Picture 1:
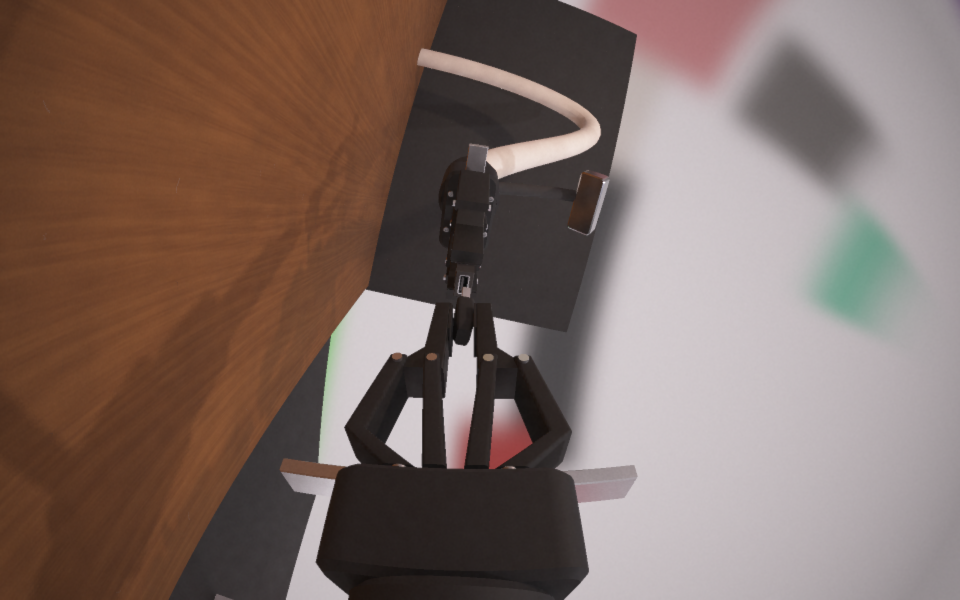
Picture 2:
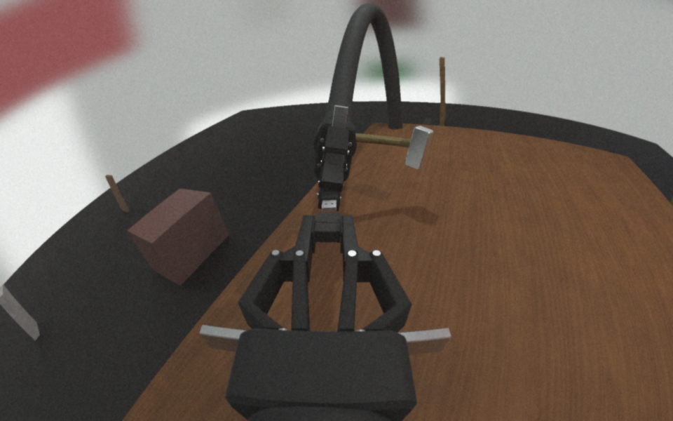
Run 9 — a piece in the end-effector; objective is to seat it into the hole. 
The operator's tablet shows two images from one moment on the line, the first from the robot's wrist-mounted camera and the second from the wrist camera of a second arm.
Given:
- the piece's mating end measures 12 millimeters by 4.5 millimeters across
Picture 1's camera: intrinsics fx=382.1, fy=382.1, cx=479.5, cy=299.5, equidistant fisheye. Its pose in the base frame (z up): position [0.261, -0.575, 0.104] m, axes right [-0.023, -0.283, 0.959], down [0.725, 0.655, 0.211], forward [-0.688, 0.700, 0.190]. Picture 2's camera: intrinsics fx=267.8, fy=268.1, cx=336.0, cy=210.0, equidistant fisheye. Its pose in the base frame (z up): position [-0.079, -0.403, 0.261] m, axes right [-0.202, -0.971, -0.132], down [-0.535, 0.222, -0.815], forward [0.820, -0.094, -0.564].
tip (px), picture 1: (464, 295)
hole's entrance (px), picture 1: (463, 284)
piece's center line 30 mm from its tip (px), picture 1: (463, 326)
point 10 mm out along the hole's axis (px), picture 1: (463, 293)
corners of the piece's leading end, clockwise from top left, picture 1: (462, 286), (470, 287), (466, 304), (459, 303)
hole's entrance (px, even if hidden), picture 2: (328, 218)
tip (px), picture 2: (328, 209)
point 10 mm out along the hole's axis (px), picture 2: (329, 211)
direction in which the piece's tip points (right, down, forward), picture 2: [-0.03, 0.54, -0.84]
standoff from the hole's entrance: 11 mm
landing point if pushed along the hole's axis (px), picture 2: (328, 217)
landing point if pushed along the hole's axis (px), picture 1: (465, 285)
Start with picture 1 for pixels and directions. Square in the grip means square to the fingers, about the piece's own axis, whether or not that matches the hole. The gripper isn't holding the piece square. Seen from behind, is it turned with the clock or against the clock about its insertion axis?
It's turned with the clock.
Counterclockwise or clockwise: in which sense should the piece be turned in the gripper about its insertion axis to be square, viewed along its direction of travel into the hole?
Counterclockwise
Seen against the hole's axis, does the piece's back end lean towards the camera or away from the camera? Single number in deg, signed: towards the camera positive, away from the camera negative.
0
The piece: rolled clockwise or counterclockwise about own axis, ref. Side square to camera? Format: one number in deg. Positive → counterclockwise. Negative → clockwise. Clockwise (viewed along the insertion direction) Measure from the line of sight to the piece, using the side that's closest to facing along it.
-9
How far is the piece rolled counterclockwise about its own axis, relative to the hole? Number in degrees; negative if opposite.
-4
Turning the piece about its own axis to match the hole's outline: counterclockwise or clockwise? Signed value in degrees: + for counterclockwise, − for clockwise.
+4
